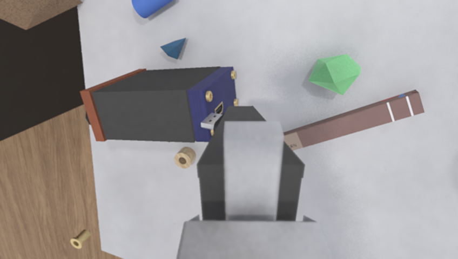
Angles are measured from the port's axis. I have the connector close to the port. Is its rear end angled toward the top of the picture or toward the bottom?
Bottom

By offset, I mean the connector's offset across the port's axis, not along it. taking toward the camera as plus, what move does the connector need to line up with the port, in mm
-26 mm

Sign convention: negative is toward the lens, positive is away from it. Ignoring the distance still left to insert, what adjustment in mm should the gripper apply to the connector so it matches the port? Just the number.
26

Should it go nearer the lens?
No

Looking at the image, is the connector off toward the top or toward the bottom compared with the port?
It's off toward the bottom of the image.

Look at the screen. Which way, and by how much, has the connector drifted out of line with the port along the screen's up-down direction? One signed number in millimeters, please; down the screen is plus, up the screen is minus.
+7 mm
